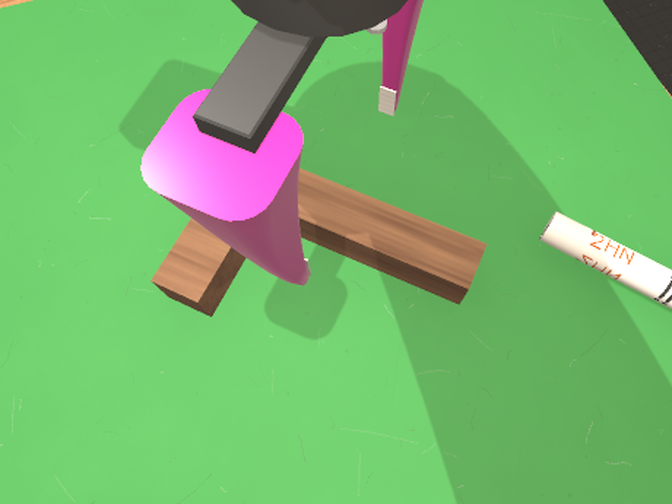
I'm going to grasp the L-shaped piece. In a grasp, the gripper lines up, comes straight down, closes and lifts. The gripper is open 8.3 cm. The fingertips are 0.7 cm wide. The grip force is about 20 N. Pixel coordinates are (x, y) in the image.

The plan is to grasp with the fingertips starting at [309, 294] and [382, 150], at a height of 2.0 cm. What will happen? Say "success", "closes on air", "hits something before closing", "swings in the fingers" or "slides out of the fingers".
success
